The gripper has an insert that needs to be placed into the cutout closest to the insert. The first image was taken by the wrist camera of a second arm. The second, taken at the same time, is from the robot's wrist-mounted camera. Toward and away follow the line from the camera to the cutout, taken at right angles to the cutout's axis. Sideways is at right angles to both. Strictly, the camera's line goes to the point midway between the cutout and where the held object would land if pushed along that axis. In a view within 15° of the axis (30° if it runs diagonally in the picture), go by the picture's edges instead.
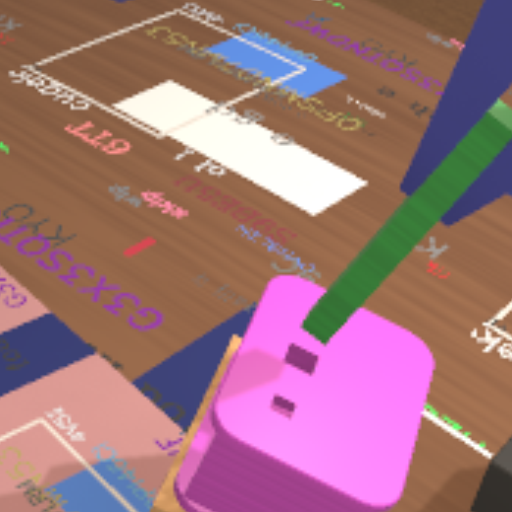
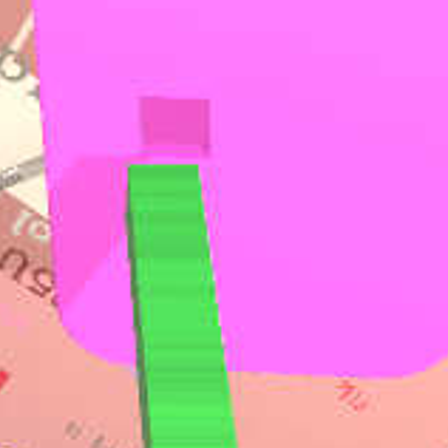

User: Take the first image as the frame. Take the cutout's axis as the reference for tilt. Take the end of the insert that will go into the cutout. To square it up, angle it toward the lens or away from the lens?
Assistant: Toward the lens
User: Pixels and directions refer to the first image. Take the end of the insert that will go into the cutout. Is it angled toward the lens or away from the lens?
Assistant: Away from the lens
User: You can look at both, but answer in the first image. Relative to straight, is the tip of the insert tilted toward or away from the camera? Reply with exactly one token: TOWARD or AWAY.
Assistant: AWAY
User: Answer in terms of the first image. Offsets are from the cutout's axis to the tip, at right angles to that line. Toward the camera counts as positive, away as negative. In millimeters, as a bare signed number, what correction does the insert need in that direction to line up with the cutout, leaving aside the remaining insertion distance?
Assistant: -0.8
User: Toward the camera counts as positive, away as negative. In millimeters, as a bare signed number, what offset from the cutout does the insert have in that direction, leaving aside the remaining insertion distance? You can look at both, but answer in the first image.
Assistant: 0.8
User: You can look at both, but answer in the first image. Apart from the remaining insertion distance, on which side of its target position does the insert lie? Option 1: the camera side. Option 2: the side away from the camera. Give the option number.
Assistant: 1
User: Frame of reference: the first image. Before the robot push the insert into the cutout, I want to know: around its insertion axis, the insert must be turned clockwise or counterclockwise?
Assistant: Counterclockwise
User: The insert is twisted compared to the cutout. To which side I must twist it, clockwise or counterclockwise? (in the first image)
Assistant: Counterclockwise
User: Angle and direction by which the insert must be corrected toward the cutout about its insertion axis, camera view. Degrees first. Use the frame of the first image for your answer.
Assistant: 5° counterclockwise
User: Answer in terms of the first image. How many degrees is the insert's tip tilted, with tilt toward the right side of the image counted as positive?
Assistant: -10°
